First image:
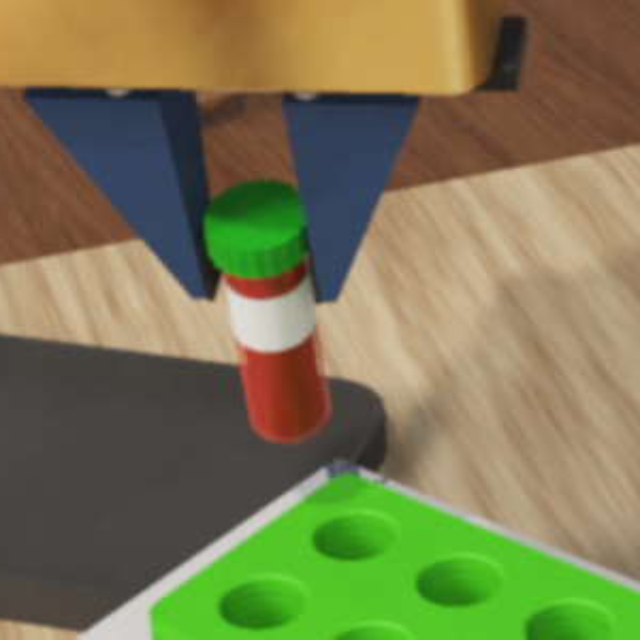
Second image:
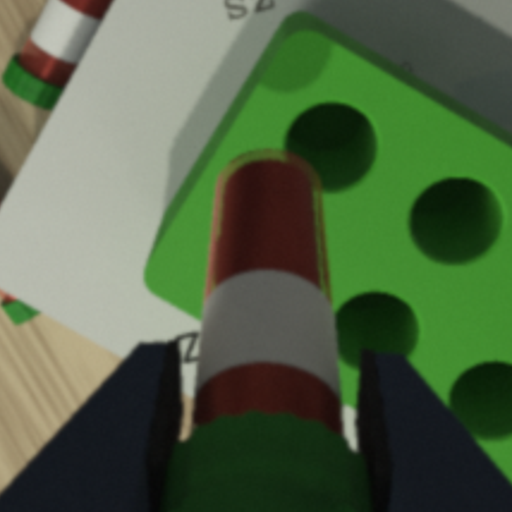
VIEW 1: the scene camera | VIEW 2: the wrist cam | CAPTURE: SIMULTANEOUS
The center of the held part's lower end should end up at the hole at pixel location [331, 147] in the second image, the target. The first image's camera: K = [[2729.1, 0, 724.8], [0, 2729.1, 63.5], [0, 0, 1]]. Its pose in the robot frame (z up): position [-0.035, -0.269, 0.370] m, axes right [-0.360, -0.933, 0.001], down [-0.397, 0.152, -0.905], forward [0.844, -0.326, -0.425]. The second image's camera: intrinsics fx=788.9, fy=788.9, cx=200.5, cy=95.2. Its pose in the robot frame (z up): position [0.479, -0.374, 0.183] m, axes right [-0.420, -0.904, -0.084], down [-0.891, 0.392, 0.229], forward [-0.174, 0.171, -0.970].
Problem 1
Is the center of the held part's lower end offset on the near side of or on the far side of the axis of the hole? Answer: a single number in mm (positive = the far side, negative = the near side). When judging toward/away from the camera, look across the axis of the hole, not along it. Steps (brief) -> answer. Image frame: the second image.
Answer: The second image: tip at [268, 189], hole at [331, 147]
The first image: tip at [291, 417], hole at [355, 534]
Let g be the gap along the axis, d the offset away from the second image's camera, and s the offset to the right in the second image
s ≈ -11.5 mm
In the second image it looks 4.0 mm out along the axis: 0.3 g + 0.95 d + 0.12 s = 4.0
In the first image it looks 24.9 mm out along the axis: 0.82 g - 0.57 d - 0.04 s = 24.9
Solving: g = 27.7 mm, d = -3.1 mm
So: -3.1
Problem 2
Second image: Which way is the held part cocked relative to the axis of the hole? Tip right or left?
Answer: Right
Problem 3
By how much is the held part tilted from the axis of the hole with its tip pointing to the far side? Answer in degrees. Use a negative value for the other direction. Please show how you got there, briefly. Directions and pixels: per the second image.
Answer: If it were straight, the held part would be seen about 20° from end-on
It's seen about 35° from end-on
Its tail end leans 35 - 20 = 15° to the far side, so its tip points to the near side
So: -15
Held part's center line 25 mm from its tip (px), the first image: [276, 331]
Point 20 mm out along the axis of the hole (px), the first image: [349, 453]
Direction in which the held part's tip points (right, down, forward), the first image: [0.01, 0.76, 0.65]
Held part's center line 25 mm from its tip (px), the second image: [267, 303]
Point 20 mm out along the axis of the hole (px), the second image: [340, 182]
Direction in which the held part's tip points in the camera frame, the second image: [0.08, -0.48, 0.87]
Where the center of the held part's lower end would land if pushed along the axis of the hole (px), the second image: [268, 139]
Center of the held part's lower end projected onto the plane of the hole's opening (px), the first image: [300, 529]
